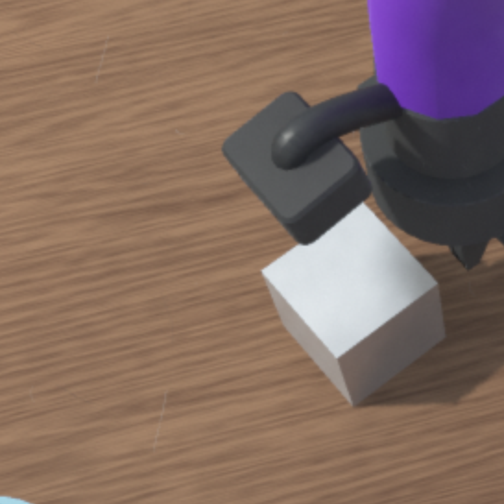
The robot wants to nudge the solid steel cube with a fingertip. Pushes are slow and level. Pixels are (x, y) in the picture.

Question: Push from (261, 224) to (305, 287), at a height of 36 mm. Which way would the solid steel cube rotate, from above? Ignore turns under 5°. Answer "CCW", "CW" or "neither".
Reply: CCW
